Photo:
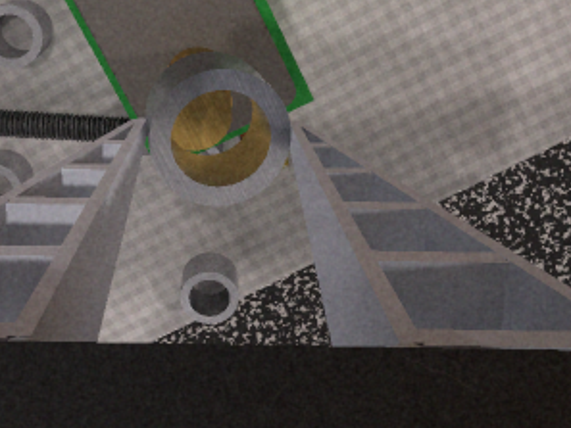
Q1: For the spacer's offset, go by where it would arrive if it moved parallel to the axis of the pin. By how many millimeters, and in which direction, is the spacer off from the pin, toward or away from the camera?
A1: 5.0 mm toward the camera

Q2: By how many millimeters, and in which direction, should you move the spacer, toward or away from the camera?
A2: 5.0 mm away from the camera

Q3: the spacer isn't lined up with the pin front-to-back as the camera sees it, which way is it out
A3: forward, toward the camera

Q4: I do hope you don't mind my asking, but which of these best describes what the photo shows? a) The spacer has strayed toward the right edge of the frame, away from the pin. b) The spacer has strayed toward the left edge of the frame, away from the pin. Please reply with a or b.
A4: a

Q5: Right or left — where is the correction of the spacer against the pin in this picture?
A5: Left

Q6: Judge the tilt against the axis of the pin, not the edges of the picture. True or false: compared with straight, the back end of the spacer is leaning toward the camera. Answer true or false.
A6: true

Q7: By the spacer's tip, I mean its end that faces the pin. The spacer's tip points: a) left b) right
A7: a

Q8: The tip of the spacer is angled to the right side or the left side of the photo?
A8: It is angled to the left side.

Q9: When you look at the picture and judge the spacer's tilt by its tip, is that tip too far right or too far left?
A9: The tip is too far left.
